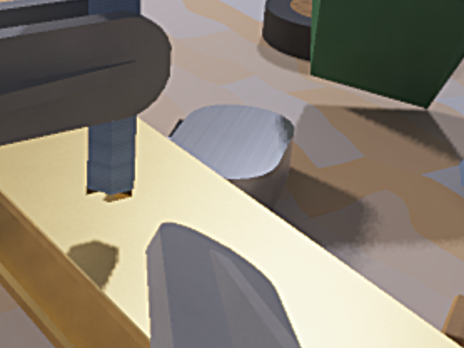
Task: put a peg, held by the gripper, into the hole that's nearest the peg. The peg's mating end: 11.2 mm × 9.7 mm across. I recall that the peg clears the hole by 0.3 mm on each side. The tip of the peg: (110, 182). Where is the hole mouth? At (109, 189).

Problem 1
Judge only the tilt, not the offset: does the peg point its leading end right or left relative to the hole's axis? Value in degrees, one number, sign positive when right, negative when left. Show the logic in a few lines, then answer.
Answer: Leading end at (110, 182)
10 mm back along its center line: (111, 138)
If it were straight, that would be at (111, 138)
The difference has a component of 0.2 px left
At about 4.95 px/mm, that's 0.2 / 4.95 = 0.0 mm
Its back end leans asin(0.0 / 10) = 0° that way
=> 0
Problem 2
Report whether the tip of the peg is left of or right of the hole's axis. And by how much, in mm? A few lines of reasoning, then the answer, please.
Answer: Leading end at (110, 182), hole at (109, 189)
Gap along the axis ≈ 10.2 mm
Pushed straight in, it lands at (109, 225)
Its miss has a component of 1.4 px right
Scale that way ≈ 4.56 px/mm
Offset = 1.4 / 4.56 = 0.3 mm
=> 0.3 mm right
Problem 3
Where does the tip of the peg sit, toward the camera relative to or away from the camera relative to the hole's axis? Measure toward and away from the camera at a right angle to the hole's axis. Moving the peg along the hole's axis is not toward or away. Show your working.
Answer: Leading end at (110, 182), hole at (109, 189)
Gap along the axis ≈ 10.2 mm
Pushed straight in, it lands at (109, 225)
Its miss has a component of 35.3 px toward the camera
Scale that way ≈ 2.19 px/mm
Offset = 35.3 / 2.19 = 16.1 mm
=> Toward
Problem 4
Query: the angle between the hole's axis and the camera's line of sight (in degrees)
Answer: 62
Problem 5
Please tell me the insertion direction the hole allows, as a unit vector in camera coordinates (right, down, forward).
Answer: [-0.03, 0.85, 0.53]
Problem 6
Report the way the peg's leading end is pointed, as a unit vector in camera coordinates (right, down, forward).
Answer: [-0.03, 0.85, 0.53]
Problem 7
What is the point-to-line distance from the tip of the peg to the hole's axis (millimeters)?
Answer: 16.1
